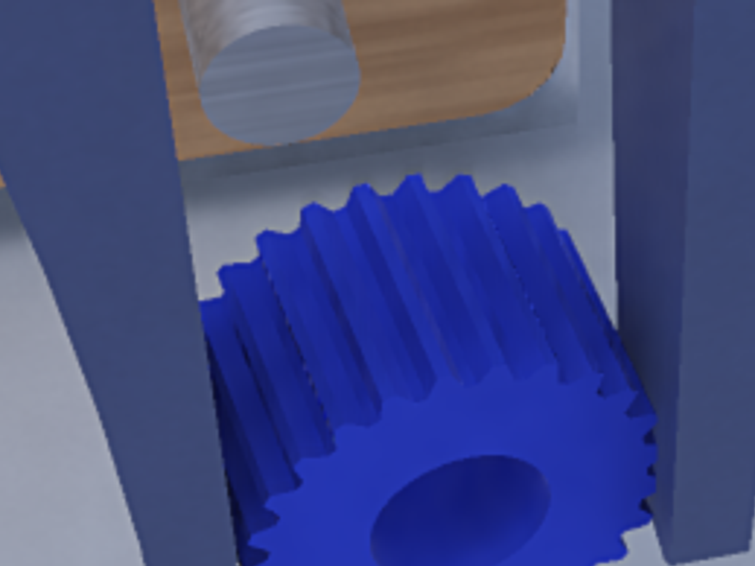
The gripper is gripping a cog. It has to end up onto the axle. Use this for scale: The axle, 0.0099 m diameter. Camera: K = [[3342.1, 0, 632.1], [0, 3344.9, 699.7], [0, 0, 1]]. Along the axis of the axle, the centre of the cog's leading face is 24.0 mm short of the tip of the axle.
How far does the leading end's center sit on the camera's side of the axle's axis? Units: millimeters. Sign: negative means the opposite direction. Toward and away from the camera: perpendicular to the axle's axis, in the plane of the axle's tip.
3.3
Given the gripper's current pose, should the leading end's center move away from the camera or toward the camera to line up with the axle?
Away
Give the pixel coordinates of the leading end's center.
(380, 332)
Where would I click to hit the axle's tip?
(280, 86)
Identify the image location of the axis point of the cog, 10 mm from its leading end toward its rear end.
(436, 463)
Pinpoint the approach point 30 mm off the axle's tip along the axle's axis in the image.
(371, 459)
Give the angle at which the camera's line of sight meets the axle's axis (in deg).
44.3°
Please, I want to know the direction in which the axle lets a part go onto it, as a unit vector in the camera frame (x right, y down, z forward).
[-0.23, -0.80, 0.56]
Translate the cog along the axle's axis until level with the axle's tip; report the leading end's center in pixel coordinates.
(306, 39)
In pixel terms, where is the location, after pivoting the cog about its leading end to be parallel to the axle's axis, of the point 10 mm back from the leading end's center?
(414, 467)
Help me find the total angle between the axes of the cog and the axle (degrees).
6.9°
